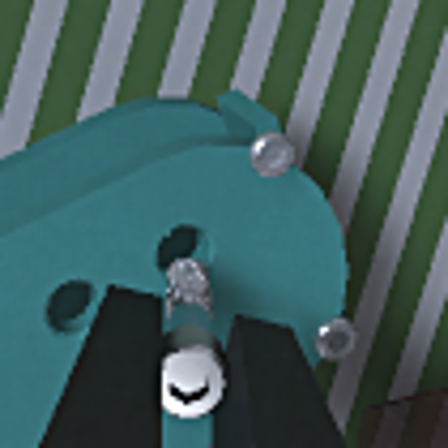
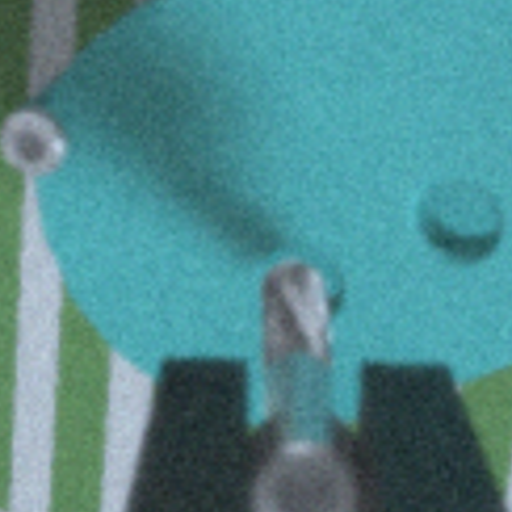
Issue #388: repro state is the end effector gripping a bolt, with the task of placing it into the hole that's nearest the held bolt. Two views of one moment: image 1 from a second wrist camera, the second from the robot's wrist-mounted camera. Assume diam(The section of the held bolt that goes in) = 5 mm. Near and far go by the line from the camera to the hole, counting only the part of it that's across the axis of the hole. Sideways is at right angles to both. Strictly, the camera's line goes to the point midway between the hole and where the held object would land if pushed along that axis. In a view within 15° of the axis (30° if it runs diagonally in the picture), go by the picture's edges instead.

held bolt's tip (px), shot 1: (188, 276)
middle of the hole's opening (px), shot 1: (185, 253)
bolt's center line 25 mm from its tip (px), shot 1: (188, 365)
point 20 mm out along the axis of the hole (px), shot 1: (250, 322)
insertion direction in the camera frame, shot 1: [-0.35, -0.21, 0.91]
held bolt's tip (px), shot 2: (292, 287)
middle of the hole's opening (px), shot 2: (299, 284)
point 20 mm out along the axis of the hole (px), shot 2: (209, 413)
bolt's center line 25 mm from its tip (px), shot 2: (303, 463)
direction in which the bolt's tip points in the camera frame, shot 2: [0.00, -0.39, 0.92]
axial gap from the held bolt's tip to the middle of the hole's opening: 3.4 mm
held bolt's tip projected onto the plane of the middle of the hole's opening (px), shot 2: (306, 268)
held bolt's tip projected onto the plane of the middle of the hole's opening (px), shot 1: (178, 265)
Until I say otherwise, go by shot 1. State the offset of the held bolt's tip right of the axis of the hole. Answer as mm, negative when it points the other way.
-1.6
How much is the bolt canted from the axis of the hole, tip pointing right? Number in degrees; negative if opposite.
14
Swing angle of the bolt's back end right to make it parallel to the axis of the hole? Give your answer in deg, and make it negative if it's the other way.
14
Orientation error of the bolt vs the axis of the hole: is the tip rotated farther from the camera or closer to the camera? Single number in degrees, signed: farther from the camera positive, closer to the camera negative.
16
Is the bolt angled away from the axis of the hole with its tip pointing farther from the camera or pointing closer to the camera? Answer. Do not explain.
farther
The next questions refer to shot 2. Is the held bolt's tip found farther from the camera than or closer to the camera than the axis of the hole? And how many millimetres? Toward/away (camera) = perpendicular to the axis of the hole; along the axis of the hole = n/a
closer, 1.6 mm
